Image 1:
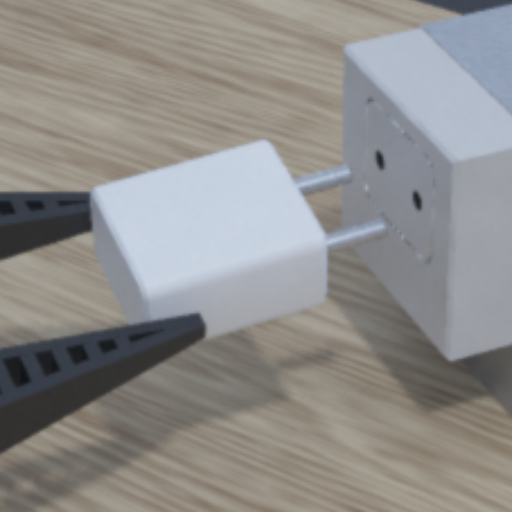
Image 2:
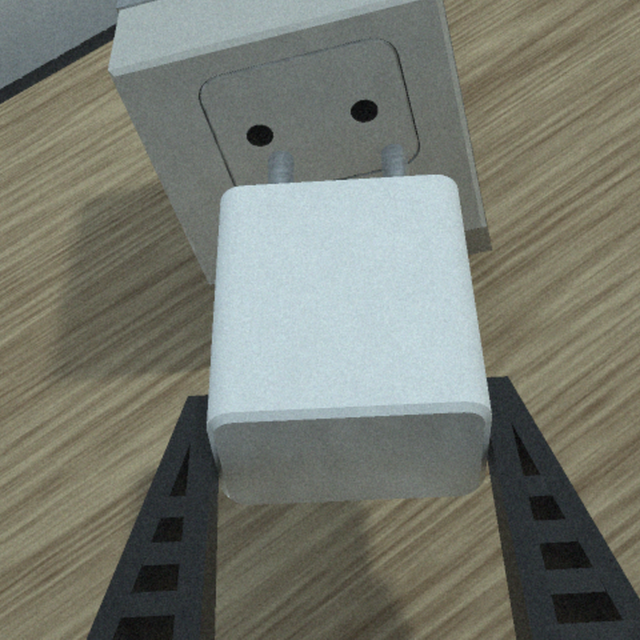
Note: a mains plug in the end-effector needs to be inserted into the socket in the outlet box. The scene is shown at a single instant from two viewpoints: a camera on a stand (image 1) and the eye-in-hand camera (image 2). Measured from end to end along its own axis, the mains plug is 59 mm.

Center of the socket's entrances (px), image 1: (398, 180)
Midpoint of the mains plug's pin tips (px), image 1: (366, 200)
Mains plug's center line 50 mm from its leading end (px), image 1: (158, 260)
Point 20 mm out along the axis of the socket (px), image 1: (318, 199)
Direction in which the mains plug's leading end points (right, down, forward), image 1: [0.93, -0.28, 0.25]
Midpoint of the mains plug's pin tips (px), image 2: (337, 154)
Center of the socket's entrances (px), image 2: (311, 123)
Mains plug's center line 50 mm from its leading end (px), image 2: (348, 401)
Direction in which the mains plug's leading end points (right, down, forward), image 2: [0.00, -0.76, 0.65]
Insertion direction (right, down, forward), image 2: [-0.02, -0.70, 0.71]
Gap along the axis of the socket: 10 mm
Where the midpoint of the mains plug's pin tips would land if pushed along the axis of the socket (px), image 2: (334, 119)
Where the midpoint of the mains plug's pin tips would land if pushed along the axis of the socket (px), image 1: (406, 190)
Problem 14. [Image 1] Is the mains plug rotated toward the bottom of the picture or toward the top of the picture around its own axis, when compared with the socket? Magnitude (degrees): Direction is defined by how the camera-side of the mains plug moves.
Down, 11 degrees
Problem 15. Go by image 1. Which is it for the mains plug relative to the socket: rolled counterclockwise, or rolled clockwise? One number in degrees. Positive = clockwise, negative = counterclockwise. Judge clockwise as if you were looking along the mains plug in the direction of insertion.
11
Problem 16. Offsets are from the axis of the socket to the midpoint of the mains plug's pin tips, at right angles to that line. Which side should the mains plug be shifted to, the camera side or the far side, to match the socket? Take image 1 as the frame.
The far side, 3 mm.
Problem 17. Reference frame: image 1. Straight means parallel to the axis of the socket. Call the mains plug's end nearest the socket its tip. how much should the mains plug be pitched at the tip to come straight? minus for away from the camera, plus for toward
-4°
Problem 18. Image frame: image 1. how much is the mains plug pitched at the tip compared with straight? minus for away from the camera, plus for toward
+4°
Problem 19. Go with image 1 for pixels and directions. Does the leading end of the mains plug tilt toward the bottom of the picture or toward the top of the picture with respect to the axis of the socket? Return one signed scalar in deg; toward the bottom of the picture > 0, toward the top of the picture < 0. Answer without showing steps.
-2
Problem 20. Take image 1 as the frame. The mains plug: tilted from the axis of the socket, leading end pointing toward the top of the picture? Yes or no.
Yes
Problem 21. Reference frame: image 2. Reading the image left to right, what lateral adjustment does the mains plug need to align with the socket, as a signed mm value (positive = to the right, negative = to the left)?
-4 mm
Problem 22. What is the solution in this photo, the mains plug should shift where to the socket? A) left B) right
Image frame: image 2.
A
